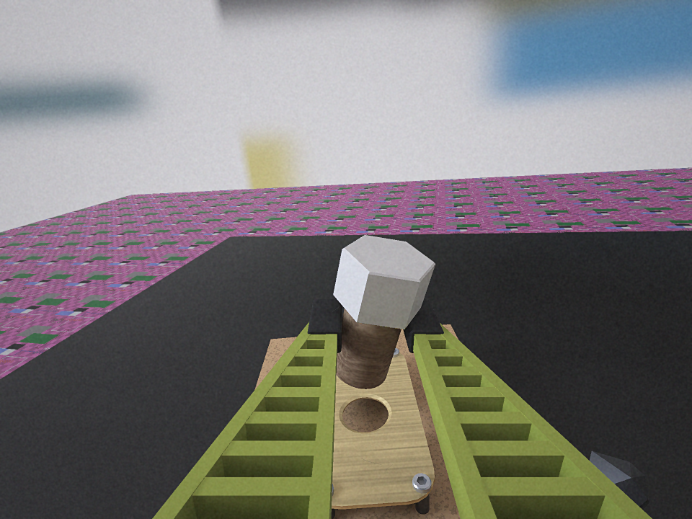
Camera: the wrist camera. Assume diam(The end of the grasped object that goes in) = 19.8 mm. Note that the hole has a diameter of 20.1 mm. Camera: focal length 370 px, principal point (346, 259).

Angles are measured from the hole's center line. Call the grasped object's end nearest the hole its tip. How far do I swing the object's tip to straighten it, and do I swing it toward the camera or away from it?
7°, toward the camera

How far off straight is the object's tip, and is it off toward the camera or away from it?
7°, away from the camera

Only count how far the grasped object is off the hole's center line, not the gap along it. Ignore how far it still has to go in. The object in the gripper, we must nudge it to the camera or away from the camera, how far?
Away from the camera, 15.4 mm.

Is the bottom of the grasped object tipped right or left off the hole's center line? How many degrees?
15° left
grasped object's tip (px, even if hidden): (358, 371)
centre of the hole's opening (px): (365, 412)
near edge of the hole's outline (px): (367, 430)
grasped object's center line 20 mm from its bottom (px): (370, 328)
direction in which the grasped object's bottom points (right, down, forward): [-0.18, 0.87, 0.46]
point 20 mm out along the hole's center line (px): (361, 374)
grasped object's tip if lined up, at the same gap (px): (359, 346)
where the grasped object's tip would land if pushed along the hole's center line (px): (365, 441)
